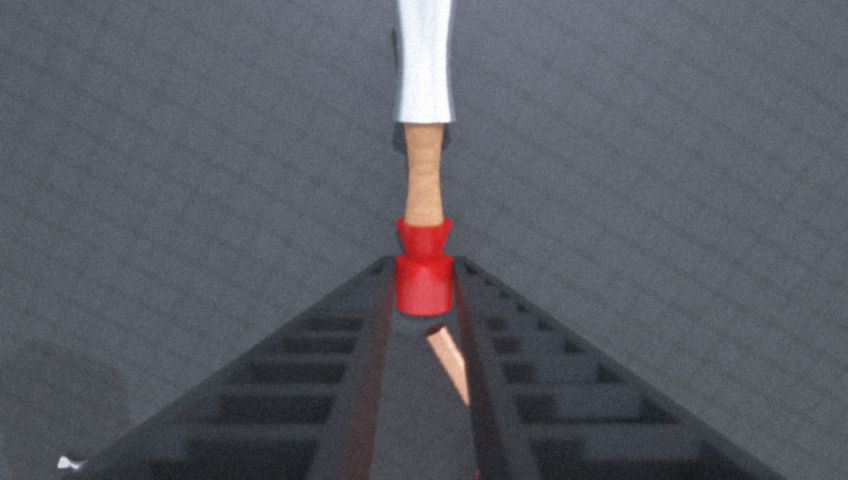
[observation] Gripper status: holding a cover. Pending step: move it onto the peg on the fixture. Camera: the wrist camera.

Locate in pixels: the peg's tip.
(434, 329)
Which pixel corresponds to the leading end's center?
(424, 304)
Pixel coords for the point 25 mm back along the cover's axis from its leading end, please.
(424, 225)
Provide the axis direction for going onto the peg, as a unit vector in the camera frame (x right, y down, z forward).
[0.49, 0.85, 0.20]
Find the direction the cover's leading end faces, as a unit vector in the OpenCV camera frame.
[0.00, 0.97, 0.25]
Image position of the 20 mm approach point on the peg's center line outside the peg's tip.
(401, 274)
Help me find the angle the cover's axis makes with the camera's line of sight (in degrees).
68
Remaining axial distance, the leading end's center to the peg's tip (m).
0.0073 m
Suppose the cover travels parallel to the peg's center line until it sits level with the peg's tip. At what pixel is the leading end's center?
(435, 324)
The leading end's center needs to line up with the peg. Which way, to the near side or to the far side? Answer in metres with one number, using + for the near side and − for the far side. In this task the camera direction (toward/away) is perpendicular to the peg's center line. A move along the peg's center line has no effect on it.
0.0038
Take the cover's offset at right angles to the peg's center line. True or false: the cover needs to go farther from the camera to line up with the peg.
False
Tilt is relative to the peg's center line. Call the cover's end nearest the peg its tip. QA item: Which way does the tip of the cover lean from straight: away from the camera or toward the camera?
The tip leans 7° away from the camera.
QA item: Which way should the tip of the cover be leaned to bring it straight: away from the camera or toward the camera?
The tip should be leaned 7° toward the camera.
